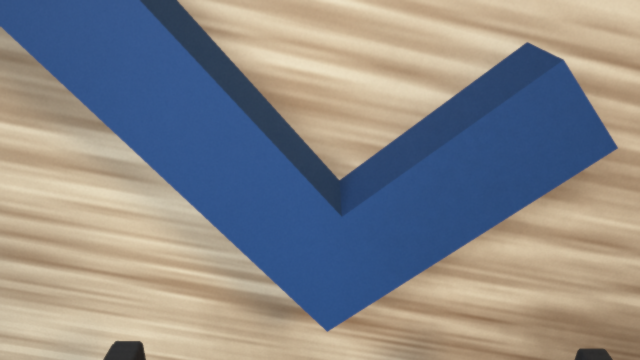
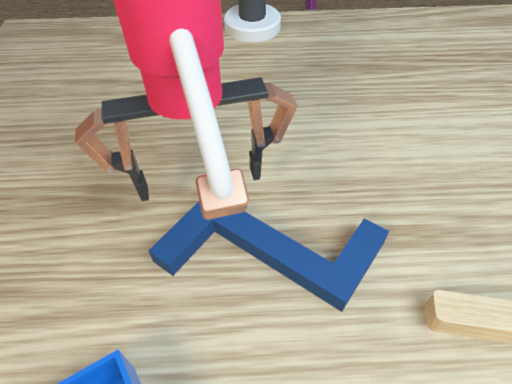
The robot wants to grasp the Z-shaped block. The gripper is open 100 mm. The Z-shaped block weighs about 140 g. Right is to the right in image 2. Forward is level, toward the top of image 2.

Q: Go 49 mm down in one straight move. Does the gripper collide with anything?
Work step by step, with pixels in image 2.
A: Path of the gripper's tip: (201, 183) to (206, 213)
Height above the table: 40 mm to -10 mm
After 40 mm, a finger hits the table at (157, 224).
Answer: Yes.
